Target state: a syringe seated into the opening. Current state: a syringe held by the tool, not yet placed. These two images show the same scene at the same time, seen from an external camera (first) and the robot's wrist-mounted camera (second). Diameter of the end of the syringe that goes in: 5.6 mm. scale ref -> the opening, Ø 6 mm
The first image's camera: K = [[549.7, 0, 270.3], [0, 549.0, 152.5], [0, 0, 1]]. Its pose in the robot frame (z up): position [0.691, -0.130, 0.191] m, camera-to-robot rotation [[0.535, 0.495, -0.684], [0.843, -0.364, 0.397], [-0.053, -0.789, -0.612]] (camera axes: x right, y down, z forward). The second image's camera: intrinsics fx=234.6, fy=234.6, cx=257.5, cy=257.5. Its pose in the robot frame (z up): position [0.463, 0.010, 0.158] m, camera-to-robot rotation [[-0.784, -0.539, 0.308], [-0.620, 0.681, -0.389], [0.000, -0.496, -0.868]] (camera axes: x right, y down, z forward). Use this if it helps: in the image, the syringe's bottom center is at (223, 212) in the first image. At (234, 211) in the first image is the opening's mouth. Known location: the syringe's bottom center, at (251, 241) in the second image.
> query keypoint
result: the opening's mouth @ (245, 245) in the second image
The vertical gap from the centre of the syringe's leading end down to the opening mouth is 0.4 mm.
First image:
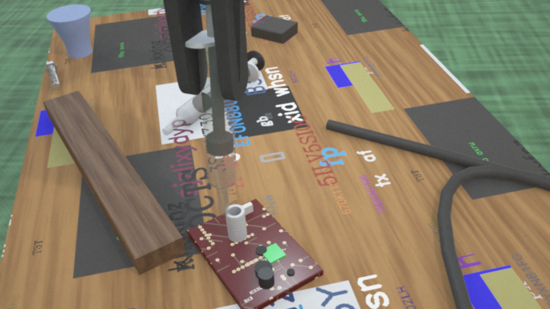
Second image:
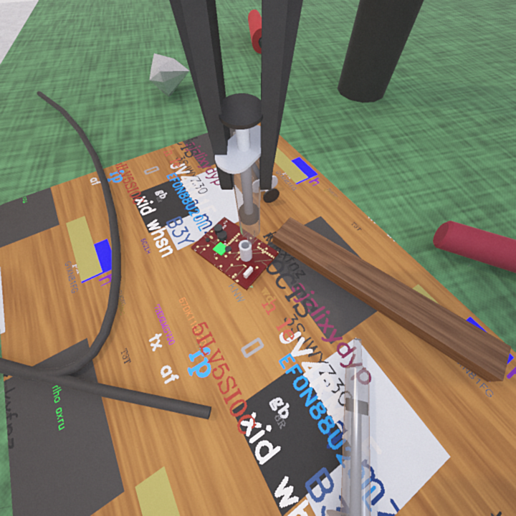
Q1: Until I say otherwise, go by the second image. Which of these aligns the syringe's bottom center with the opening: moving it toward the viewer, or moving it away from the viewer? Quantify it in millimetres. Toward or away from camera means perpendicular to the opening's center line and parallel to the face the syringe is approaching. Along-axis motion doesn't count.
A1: 2.3 mm toward

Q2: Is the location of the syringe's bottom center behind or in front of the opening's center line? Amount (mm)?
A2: 2.3 mm behind

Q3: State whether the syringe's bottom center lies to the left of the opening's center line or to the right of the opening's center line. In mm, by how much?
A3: 4.4 mm right

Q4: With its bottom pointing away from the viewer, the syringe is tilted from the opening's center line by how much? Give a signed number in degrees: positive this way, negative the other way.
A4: 8

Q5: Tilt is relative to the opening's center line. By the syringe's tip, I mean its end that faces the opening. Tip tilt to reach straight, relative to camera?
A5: 8° toward the camera.
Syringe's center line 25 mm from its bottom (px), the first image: (221, 165)
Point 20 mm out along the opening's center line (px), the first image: (230, 177)
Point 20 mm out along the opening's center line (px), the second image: (243, 228)
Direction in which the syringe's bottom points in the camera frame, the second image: [0.01, 0.38, 0.93]
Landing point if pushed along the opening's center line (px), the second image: (251, 242)
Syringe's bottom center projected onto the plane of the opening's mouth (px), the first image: (224, 213)
